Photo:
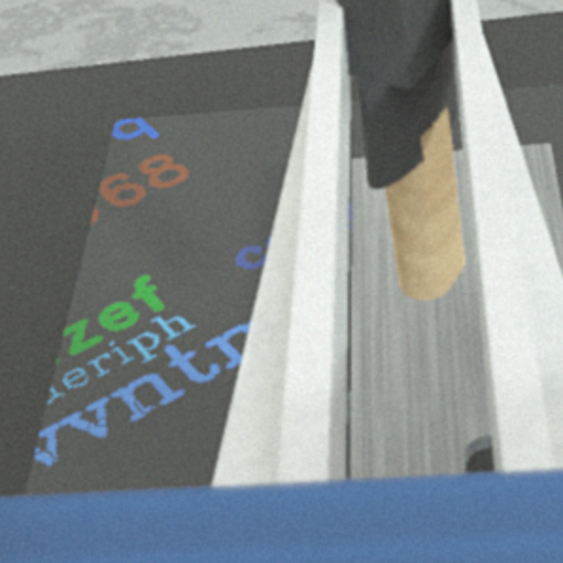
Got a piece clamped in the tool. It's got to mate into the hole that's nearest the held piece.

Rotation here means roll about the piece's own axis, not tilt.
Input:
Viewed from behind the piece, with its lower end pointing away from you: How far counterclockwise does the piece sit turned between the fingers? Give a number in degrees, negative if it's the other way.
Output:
-30.2

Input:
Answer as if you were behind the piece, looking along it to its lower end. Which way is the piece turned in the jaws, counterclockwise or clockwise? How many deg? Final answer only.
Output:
Clockwise, 30.2°

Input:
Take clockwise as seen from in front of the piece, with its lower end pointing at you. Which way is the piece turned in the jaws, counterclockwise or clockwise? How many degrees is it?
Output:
Counterclockwise, 30.2°

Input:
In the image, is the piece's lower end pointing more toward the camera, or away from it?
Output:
Away
